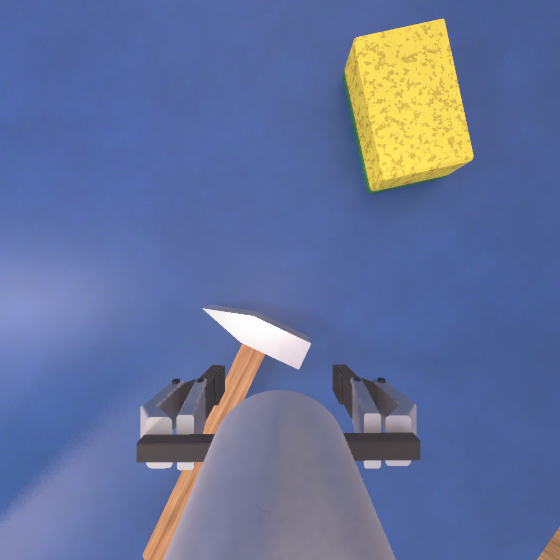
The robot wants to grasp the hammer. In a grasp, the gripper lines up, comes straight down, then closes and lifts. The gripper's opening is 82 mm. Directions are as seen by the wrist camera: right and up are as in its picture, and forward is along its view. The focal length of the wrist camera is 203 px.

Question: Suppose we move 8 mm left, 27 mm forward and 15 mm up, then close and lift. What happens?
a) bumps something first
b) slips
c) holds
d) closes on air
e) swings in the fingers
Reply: c

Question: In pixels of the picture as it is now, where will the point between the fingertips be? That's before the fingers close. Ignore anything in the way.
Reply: [270, 347]
